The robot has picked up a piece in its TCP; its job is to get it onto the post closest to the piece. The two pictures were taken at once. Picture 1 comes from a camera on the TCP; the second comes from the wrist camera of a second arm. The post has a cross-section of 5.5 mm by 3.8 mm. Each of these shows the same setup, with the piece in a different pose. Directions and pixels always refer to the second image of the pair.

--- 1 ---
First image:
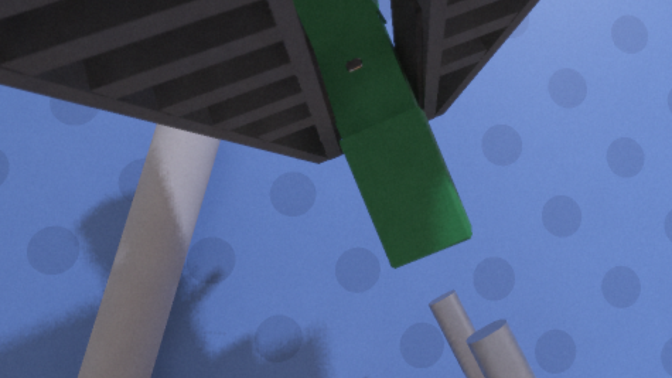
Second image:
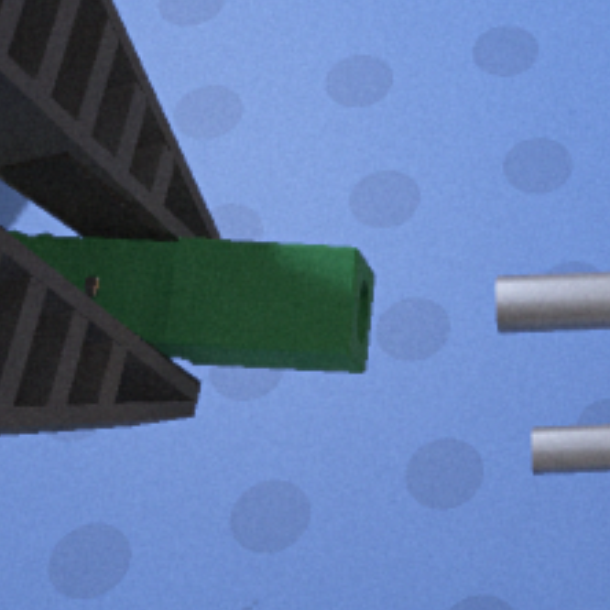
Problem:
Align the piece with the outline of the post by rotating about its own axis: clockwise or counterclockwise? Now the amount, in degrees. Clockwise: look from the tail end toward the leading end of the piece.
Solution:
15° counterclockwise
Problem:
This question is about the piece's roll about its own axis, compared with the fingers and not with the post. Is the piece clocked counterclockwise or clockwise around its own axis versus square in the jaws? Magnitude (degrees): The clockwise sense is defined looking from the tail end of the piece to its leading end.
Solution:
15° clockwise
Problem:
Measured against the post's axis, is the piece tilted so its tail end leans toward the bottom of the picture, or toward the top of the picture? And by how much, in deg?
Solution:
5° up
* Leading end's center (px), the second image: [363, 311]
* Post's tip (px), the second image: [498, 304]

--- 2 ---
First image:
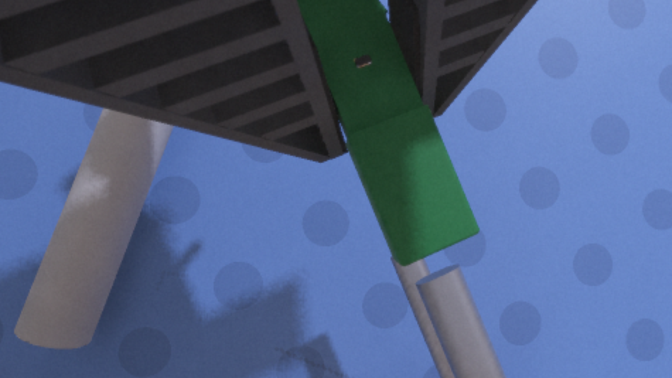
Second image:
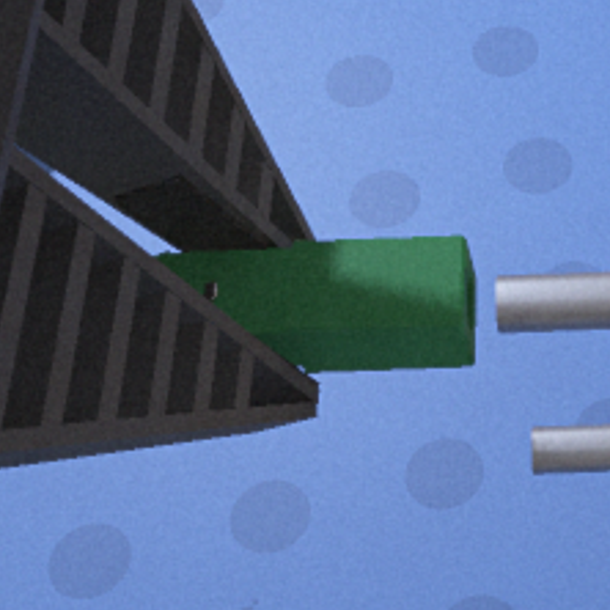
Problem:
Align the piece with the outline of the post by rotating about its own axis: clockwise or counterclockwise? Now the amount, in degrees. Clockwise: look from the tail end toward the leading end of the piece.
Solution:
1° clockwise
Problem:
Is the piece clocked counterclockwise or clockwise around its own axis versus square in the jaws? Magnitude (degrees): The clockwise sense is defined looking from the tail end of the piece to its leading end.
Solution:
1° counterclockwise
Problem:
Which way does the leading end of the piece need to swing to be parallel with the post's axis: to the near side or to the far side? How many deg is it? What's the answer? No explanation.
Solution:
0°
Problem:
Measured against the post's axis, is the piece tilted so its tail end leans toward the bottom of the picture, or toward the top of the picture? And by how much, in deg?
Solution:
0°
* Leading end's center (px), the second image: [470, 301]
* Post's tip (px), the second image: [498, 304]
